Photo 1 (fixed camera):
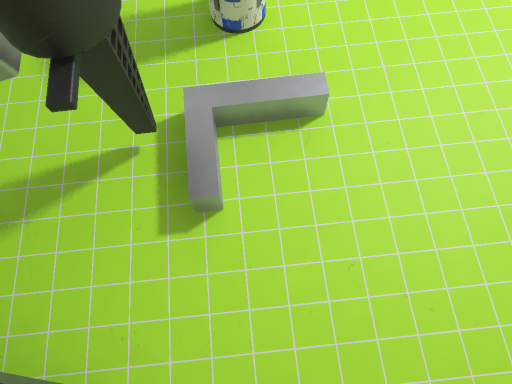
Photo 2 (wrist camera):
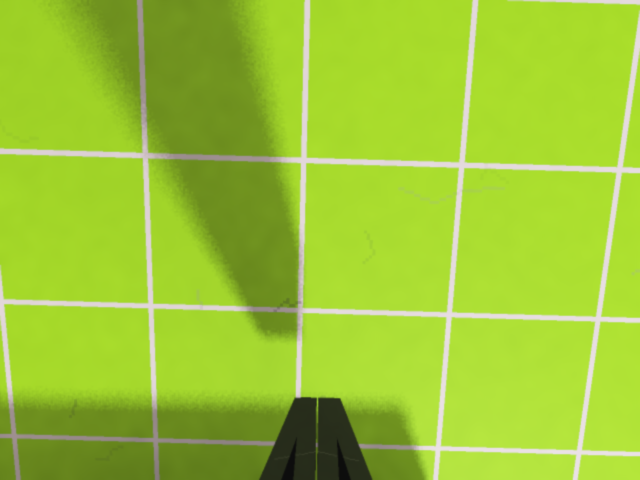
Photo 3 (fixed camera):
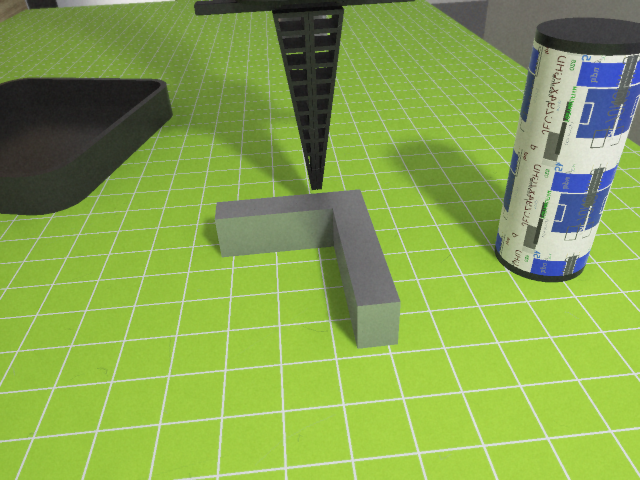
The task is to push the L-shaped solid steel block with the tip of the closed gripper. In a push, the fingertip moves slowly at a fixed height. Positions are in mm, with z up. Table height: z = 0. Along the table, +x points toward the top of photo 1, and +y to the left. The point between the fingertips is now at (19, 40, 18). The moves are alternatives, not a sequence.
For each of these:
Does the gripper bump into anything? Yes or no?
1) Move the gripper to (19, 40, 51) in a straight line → No
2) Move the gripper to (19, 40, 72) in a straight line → No
